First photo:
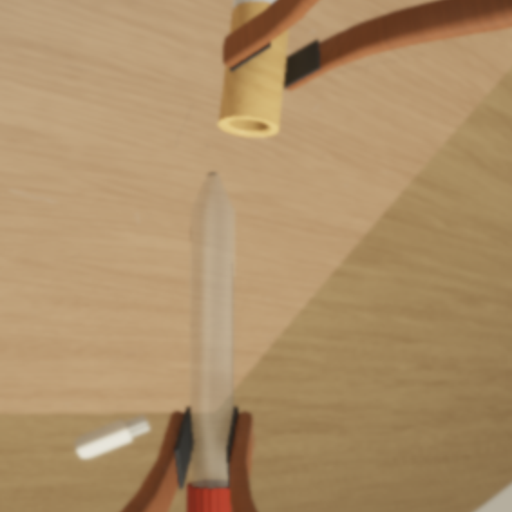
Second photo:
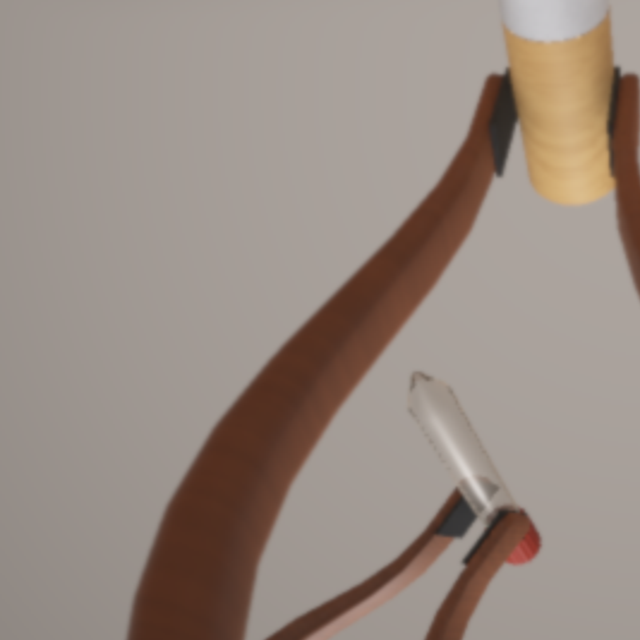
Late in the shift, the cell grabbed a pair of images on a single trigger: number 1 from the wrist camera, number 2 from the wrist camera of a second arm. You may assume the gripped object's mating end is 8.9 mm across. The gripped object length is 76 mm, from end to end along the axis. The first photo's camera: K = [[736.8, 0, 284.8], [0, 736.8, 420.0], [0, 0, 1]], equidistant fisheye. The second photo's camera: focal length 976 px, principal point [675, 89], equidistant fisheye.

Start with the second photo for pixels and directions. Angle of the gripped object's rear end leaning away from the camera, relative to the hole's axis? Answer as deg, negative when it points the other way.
-3.1
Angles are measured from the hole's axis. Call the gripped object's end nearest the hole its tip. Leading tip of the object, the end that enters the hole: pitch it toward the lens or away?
Toward the lens
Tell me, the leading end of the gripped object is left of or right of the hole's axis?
left
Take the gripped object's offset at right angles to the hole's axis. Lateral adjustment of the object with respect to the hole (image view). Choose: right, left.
Right
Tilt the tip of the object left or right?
Right
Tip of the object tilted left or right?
Left
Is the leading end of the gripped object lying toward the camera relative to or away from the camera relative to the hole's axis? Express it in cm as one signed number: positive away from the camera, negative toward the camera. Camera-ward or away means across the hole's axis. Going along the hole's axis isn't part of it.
-1.63
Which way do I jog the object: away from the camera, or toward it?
away
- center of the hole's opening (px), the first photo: [248, 127]
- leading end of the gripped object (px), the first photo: [213, 173]
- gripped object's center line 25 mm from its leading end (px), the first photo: [211, 292]
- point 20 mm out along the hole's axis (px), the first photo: [241, 198]
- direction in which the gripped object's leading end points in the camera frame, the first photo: [0.00, -1.00, -0.10]
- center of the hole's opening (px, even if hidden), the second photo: [575, 169]
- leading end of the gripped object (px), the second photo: [416, 376]
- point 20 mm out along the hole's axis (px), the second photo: [585, 242]
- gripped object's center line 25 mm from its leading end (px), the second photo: [456, 444]
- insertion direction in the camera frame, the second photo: [-0.02, -0.74, -0.67]
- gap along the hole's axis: 2.46 cm
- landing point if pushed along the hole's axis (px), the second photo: [382, 295]
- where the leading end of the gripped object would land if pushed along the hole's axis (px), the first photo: [225, 66]
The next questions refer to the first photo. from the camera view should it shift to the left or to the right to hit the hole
to the right
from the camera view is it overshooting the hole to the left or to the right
to the left
